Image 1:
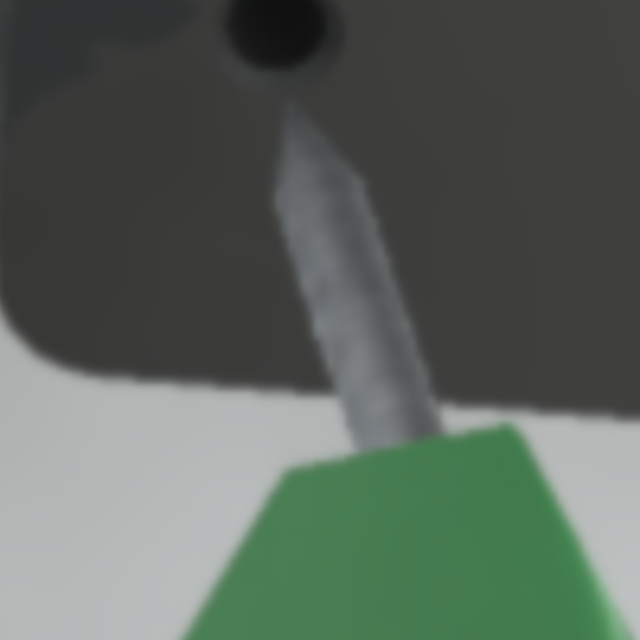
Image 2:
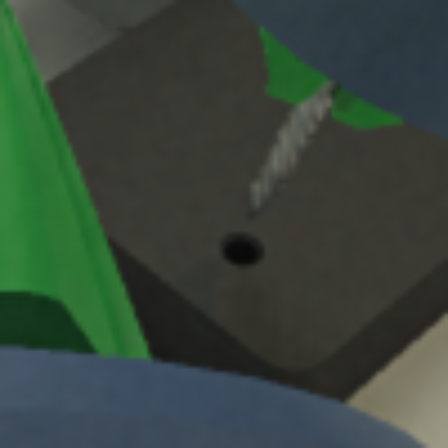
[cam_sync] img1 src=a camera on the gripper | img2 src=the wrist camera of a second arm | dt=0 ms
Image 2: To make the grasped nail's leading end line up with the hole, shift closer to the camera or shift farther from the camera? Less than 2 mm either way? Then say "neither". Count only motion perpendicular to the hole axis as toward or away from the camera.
neither
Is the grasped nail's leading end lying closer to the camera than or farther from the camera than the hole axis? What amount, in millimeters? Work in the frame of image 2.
0 mm
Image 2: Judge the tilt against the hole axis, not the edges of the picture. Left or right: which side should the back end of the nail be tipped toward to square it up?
Left
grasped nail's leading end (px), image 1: [290, 108]
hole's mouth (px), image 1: [277, 34]
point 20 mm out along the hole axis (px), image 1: [328, 264]
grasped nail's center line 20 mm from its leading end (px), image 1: [391, 415]
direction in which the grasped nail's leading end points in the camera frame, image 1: [-0.29, -0.81, 0.51]
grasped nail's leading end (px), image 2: [248, 219]
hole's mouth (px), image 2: [241, 249]
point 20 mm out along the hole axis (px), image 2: [262, 151]
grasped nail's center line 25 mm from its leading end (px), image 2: [315, 97]
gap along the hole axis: 7 mm
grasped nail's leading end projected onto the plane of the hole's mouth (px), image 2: [241, 250]
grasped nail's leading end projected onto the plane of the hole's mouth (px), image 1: [274, 37]
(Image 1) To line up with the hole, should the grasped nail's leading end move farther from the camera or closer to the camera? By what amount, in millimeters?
0 mm
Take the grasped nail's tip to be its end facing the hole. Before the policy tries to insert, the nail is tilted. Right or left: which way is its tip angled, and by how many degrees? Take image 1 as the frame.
Left, 4 degrees
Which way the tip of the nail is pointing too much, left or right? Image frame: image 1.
It points too much to the left.
